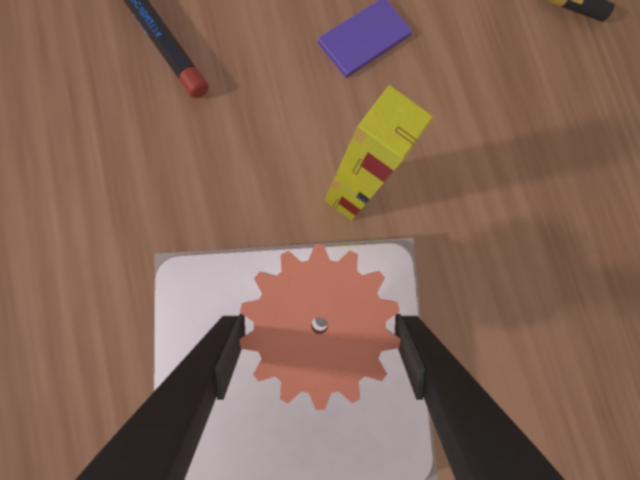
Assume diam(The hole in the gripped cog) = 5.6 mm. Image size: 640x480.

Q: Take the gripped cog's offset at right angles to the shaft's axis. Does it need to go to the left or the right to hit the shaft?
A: right
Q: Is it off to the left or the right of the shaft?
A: left
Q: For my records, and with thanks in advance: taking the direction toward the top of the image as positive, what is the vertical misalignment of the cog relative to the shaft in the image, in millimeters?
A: -0.9 mm
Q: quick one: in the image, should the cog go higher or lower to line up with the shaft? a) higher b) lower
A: a
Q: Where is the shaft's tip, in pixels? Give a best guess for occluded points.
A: [322, 319]
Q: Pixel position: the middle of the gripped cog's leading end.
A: [320, 322]
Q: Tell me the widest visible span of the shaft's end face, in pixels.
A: 15
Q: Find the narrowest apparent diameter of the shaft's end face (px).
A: 14
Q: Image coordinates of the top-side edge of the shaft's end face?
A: [322, 312]
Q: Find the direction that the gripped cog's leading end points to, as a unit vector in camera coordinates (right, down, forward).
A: [0.02, 0.10, 1.00]
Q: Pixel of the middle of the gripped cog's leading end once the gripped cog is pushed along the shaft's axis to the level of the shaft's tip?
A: [320, 322]
